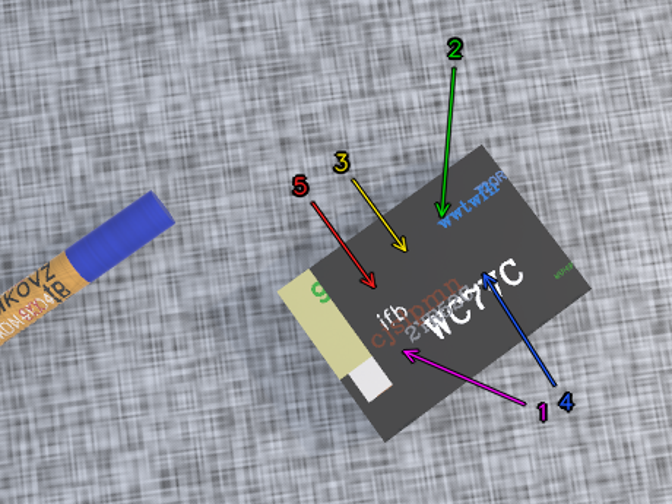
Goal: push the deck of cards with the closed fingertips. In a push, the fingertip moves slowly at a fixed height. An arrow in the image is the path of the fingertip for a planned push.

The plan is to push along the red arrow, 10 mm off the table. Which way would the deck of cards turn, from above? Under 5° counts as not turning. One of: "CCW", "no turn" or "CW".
CCW
